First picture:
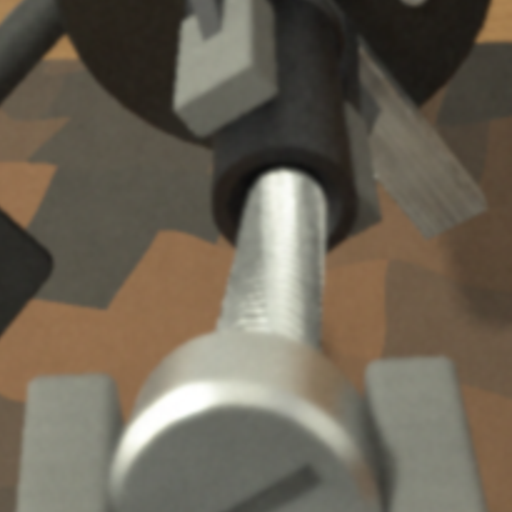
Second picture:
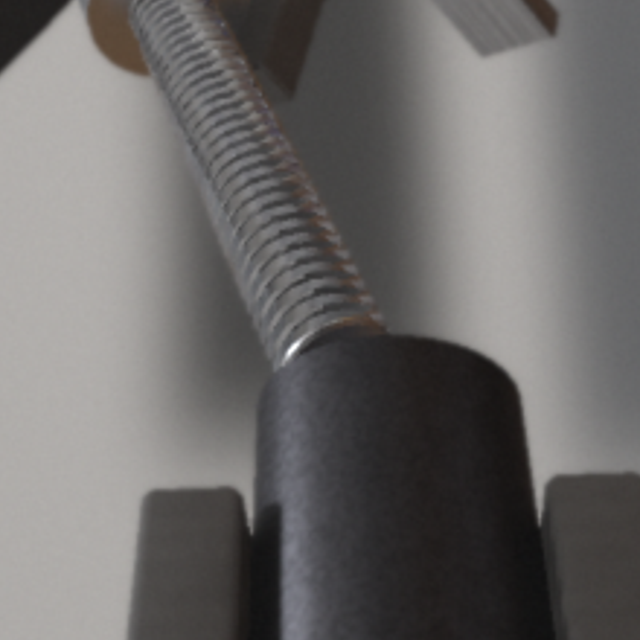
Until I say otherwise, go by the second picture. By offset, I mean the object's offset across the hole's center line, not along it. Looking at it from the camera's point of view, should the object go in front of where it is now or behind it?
front
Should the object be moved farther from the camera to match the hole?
No
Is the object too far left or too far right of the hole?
left
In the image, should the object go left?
No
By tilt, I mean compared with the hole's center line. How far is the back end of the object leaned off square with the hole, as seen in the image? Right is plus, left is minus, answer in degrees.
-19.5°
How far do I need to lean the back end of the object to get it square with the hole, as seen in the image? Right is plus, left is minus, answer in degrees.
19.5°
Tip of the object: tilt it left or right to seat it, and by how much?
Left by 19.5°
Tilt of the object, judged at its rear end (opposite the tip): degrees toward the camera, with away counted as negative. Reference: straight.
-8.4°
